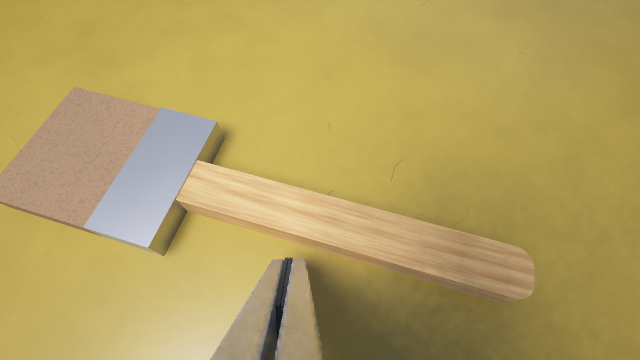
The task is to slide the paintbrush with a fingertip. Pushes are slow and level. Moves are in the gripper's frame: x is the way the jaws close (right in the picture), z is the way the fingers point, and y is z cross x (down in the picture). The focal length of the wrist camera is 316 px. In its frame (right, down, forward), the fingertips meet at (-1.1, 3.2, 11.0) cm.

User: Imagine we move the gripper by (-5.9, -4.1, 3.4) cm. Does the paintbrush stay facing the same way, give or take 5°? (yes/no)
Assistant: yes

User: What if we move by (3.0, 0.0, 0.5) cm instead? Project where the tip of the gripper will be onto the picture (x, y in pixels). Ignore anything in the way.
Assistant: (371, 264)

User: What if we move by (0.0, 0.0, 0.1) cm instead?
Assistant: (289, 272)

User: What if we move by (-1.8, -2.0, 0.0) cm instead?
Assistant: (233, 218)

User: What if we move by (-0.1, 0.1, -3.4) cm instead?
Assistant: (273, 348)

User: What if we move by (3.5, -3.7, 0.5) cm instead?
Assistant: (389, 164)
